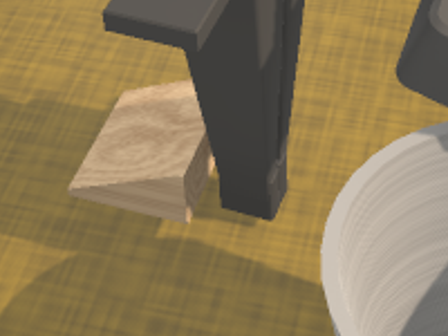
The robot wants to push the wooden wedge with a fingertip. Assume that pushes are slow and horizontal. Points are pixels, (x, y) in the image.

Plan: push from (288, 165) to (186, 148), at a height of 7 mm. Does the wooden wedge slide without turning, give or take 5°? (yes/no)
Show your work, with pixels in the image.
In the image, it goes mostly left.
The center of mass is at (167, 144).
The push's line passes through the center of mass.
Pushing left, through the center of mass, slides it with almost no turn.
Answer: yes
